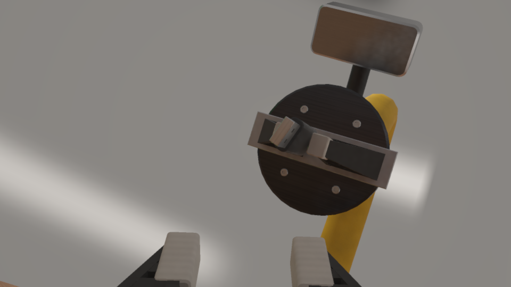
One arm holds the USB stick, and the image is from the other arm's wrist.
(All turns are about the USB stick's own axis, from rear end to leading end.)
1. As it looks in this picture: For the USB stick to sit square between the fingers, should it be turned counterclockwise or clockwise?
counterclockwise

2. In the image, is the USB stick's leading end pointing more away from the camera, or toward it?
toward
